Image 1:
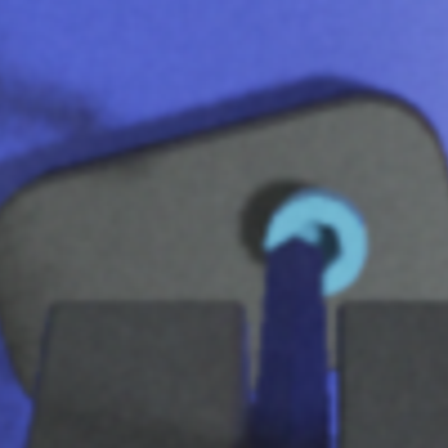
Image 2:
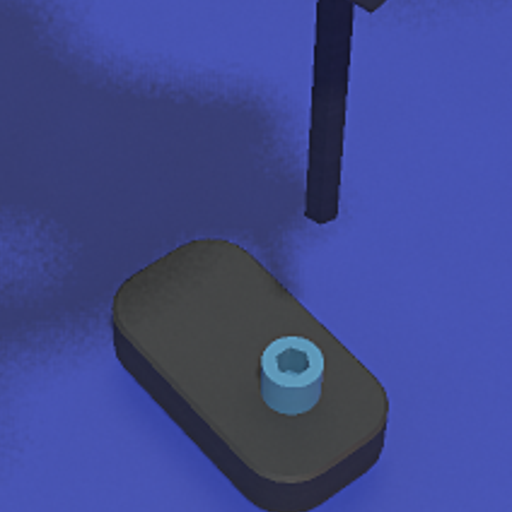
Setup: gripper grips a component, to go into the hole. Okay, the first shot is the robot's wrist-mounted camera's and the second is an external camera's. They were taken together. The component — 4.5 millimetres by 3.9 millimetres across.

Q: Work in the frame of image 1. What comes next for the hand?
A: Roll the component 15° counterclockwise, as seen from its tail end. Move the component 0.9 mm right and 2.9 mm toward the bottom of the picture. Then slide it straight in.
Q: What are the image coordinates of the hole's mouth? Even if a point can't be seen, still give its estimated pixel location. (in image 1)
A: (316,246)
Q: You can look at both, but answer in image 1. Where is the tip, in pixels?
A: (295,264)
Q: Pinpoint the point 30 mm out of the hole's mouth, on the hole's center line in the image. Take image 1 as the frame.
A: (307,308)
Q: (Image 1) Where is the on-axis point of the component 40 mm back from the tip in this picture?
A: (293,396)
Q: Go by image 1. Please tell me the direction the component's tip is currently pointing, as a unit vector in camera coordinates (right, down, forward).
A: [-0.02, -0.29, 0.96]
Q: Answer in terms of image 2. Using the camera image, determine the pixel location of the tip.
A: (321,211)
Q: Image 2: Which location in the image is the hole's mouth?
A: (292,361)
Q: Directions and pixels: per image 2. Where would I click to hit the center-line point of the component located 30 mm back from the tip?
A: (333,40)
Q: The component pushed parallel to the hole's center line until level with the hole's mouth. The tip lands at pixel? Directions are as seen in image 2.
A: (309,349)
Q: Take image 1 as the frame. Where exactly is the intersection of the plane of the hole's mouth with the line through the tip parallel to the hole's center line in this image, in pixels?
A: (305,211)
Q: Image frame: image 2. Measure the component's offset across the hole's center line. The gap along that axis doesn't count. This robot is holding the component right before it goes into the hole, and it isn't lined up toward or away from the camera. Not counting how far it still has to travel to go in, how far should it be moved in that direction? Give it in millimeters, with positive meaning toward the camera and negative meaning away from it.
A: +2.2 mm
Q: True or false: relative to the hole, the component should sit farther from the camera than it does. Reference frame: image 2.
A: False
